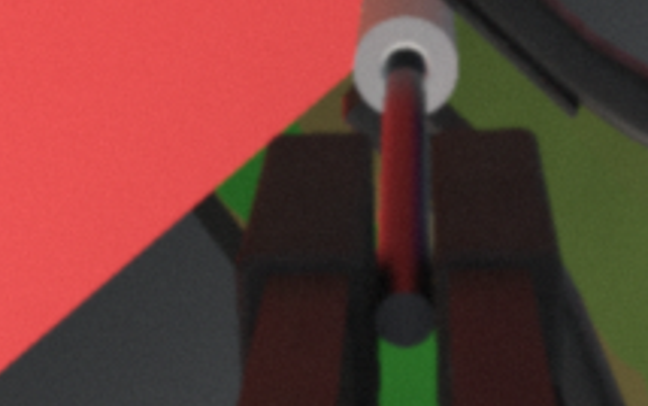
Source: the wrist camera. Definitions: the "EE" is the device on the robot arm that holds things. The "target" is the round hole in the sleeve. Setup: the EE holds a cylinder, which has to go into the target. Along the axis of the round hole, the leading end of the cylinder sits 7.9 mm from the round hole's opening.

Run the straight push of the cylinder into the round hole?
Yes. It's lined up and straight, so slide it straight in.
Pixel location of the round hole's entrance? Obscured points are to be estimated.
(405, 68)
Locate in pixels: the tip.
(405, 88)
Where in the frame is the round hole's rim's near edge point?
(406, 47)
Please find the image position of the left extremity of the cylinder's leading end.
(384, 88)
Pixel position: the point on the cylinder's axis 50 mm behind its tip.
(405, 261)
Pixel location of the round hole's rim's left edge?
(384, 67)
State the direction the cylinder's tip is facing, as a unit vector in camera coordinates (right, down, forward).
[0.00, -0.30, 0.95]
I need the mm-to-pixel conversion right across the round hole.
9.2
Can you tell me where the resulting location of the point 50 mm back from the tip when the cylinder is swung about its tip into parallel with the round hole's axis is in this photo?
(401, 261)
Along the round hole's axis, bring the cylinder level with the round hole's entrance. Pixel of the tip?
(405, 68)
